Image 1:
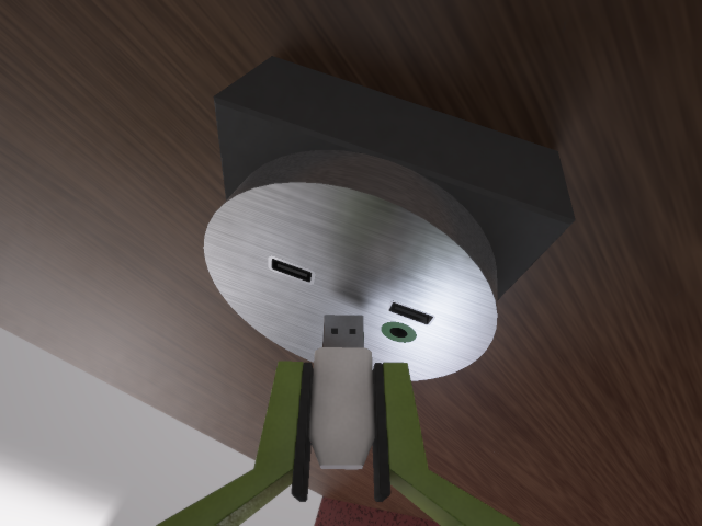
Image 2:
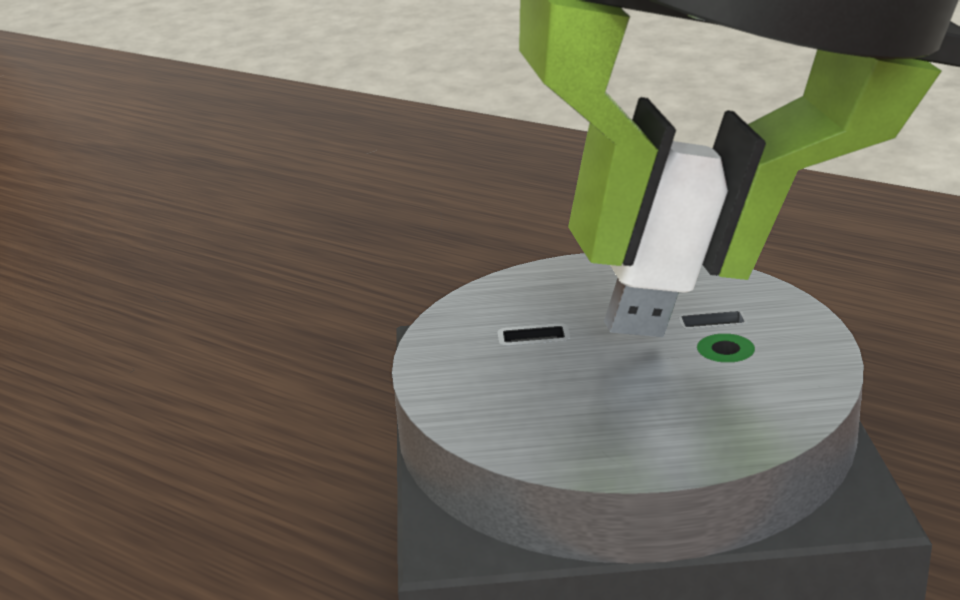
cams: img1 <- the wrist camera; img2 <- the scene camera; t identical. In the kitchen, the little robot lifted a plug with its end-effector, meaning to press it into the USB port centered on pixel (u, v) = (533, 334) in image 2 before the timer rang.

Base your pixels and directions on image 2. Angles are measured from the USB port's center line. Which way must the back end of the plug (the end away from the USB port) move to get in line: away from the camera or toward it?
Toward it
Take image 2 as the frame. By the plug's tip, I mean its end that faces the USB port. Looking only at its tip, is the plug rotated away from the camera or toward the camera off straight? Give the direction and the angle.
Toward the camera, 2°
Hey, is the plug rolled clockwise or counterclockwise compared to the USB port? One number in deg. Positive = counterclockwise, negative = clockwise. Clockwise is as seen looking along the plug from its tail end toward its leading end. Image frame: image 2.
10
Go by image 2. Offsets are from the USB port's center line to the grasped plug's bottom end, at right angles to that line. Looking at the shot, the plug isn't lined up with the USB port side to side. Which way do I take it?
Left
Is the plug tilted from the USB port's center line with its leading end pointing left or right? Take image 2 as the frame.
left
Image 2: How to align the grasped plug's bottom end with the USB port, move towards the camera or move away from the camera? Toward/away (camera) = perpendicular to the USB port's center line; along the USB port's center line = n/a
away
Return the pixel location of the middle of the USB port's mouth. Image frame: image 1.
x=291, y=270
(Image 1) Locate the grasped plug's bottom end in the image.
x=343, y=318
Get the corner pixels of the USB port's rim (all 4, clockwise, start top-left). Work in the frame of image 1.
x=271, y=257, x=312, y=272, x=310, y=282, x=271, y=268
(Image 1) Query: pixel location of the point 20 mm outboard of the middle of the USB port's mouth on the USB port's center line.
x=261, y=325
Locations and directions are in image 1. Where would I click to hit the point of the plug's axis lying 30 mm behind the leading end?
x=342, y=421
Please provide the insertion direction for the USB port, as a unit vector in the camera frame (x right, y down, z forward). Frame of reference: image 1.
[0.28, -0.70, 0.65]
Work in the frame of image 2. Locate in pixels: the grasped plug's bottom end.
x=633, y=329
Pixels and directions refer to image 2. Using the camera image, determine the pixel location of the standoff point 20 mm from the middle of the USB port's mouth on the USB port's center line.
x=529, y=248
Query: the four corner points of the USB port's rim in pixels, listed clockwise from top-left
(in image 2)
x=502, y=330, x=562, y=325, x=565, y=337, x=504, y=343
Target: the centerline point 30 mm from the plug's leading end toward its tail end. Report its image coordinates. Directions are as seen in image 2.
x=677, y=196
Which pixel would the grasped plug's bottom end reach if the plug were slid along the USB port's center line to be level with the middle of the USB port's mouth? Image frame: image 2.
x=633, y=347
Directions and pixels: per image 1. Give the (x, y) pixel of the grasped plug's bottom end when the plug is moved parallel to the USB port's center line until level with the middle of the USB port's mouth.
x=347, y=307
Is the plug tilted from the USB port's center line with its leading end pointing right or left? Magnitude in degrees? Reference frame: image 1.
left, 17°
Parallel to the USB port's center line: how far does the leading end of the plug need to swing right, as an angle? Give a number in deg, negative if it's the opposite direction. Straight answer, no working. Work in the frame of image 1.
17
